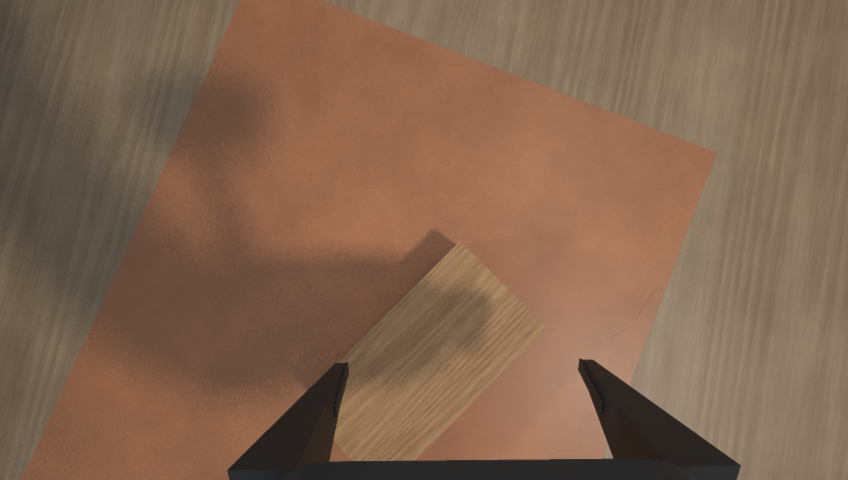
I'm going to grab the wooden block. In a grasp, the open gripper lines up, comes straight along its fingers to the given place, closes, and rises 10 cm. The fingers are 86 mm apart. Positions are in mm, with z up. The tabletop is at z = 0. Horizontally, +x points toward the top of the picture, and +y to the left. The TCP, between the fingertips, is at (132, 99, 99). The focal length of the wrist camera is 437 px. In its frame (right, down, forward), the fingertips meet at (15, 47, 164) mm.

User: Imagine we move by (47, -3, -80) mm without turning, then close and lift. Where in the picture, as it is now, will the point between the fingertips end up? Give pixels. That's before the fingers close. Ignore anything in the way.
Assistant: (457, 250)

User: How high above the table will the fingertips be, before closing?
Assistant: 19 mm

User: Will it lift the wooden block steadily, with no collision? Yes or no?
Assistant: No

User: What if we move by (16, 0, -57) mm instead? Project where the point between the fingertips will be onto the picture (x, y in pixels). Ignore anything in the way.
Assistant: (455, 308)

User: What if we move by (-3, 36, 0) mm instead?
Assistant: (367, 373)

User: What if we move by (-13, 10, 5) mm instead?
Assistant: (436, 403)

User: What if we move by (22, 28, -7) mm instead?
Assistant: (390, 305)

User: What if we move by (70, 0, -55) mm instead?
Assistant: (455, 203)

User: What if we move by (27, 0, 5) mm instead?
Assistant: (463, 293)

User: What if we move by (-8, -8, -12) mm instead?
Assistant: (480, 379)

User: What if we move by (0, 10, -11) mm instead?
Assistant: (435, 359)
